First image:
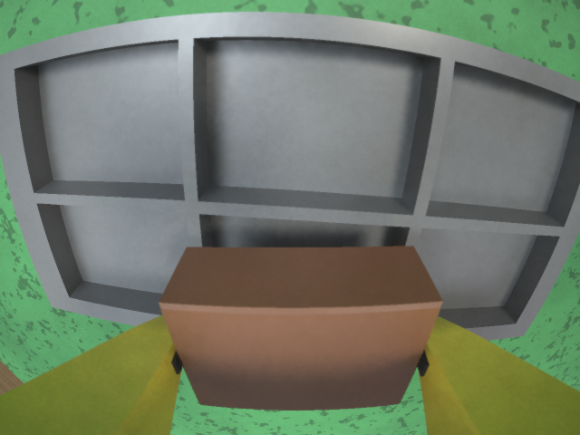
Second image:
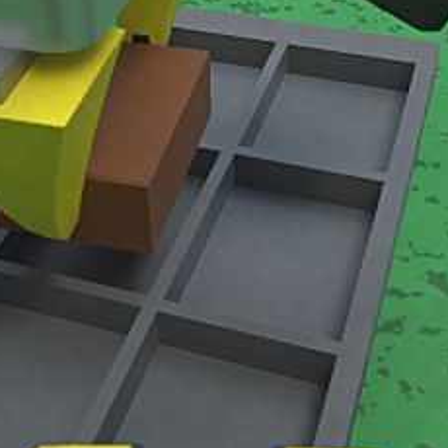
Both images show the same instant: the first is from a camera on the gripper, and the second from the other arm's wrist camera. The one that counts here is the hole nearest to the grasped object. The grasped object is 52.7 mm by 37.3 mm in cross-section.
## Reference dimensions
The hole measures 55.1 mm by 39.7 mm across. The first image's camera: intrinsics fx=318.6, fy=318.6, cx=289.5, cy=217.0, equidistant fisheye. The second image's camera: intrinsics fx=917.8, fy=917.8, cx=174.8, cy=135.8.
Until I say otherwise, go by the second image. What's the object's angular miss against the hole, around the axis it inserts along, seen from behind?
4 degrees counterclockwise
